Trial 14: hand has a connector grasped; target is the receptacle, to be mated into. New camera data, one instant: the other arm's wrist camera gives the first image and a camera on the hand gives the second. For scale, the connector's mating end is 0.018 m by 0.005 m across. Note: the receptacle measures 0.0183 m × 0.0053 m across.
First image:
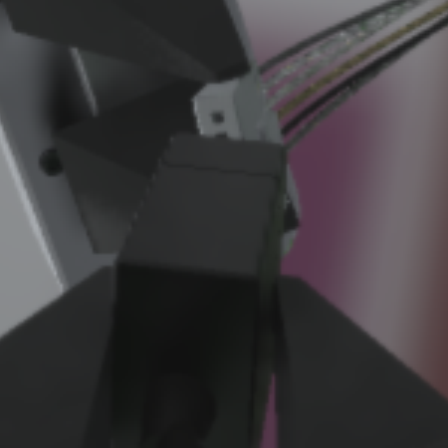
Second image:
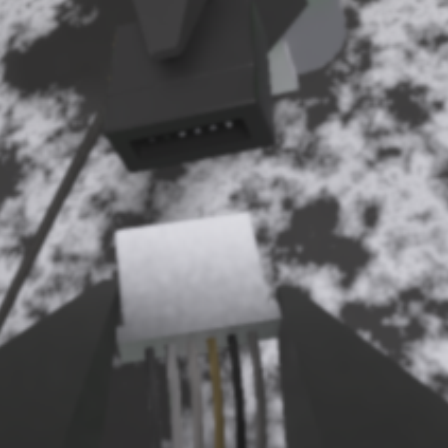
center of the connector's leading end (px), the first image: (229, 170)
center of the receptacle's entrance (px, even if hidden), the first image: (224, 248)
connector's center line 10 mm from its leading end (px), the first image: (244, 146)
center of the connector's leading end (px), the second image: (183, 230)
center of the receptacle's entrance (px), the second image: (189, 140)
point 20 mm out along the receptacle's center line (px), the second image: (187, 256)
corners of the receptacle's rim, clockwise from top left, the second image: (127, 141), (242, 117), (252, 139), (140, 161)
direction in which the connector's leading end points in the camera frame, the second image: [-0.15, -0.69, 0.71]
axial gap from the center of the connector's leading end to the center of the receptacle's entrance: 17.1 mm
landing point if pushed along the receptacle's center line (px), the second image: (185, 132)
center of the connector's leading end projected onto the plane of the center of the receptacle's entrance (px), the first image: (205, 246)
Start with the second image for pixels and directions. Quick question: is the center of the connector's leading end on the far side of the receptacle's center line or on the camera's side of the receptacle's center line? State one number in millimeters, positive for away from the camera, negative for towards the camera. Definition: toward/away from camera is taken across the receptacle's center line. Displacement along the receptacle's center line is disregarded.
-1.8
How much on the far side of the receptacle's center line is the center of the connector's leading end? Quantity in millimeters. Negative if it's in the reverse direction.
-1.8
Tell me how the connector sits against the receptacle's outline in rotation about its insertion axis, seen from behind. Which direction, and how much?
Clockwise, 16.8 degrees
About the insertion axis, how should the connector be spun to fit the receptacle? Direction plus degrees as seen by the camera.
CCW 16.8°
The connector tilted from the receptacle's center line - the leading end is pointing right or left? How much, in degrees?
9.2 degrees left
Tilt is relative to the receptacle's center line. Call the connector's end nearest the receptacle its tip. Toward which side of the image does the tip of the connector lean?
Left
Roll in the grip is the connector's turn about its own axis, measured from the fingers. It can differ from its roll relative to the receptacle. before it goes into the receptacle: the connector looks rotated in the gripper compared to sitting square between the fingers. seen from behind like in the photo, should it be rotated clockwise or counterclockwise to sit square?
clockwise
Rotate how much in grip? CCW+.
-2.5°
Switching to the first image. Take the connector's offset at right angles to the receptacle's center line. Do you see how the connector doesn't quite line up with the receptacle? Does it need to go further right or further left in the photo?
It needs to go further right.
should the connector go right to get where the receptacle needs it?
yes
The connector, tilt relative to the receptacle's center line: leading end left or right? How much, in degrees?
4.7 degrees left
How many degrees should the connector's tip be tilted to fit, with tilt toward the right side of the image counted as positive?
4.7°
